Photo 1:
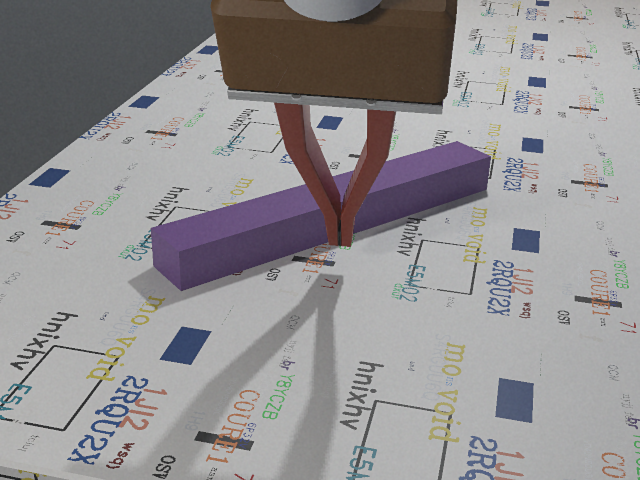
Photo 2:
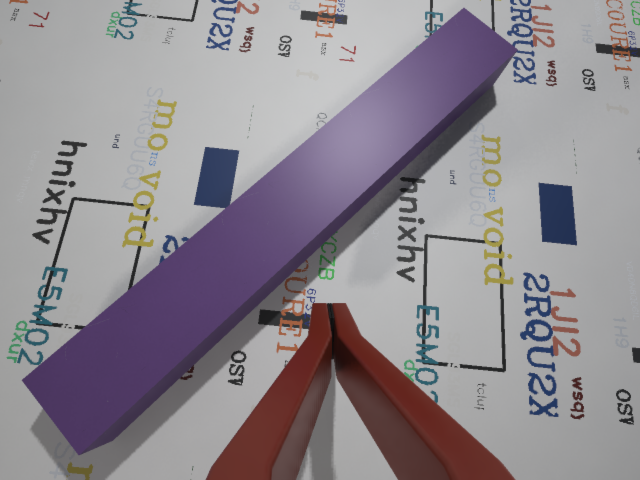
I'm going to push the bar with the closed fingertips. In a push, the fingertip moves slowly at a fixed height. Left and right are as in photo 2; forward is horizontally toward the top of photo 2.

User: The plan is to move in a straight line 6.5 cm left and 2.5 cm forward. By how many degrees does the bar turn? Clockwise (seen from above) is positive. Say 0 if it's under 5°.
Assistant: 19
